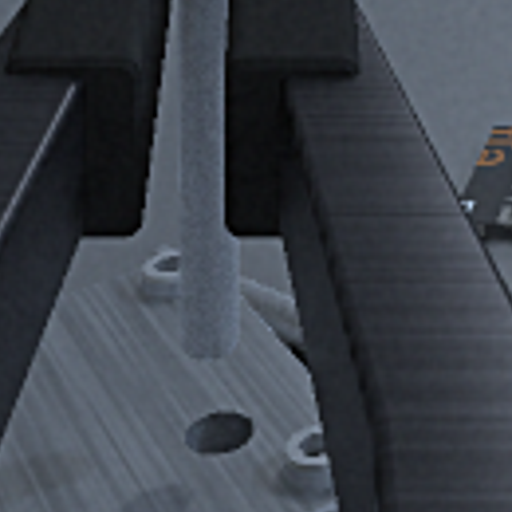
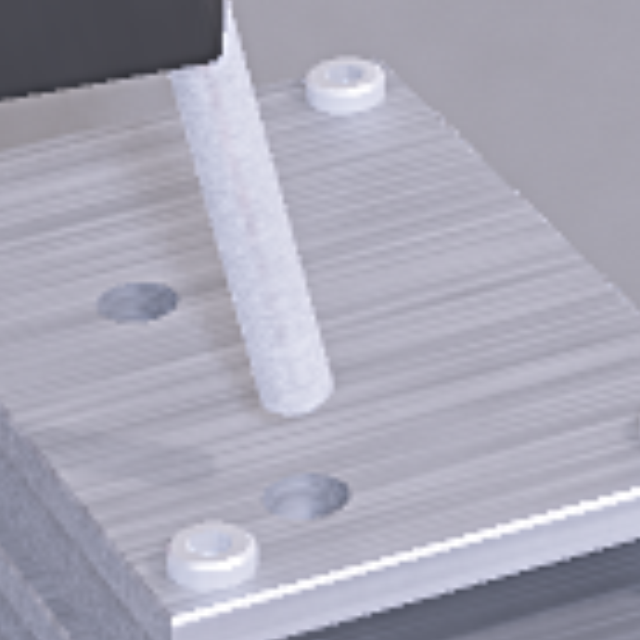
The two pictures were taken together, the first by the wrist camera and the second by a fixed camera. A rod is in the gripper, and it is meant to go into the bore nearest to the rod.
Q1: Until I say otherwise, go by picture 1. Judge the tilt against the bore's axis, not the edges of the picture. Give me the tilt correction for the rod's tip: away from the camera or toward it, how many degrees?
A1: Toward the camera, 9.6°
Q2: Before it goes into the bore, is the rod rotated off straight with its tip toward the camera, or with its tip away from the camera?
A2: It's rotated with its tip away from the camera.
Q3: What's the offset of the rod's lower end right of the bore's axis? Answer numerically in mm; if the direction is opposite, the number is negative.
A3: 0
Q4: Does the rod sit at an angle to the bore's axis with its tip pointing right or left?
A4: Left
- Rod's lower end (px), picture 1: (208, 347)
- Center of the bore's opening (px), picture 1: (219, 433)
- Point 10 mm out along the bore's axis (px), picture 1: (206, 329)
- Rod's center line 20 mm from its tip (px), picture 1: (208, 154)
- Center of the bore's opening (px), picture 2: (306, 496)
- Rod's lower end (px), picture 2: (299, 399)
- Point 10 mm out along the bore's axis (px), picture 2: (297, 379)
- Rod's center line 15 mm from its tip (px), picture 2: (254, 237)
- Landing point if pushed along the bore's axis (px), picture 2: (306, 496)
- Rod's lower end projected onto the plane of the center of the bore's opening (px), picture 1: (219, 433)
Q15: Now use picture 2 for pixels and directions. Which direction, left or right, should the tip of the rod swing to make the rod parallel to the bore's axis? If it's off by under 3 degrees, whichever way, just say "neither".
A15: Left
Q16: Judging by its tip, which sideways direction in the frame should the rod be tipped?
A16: Left
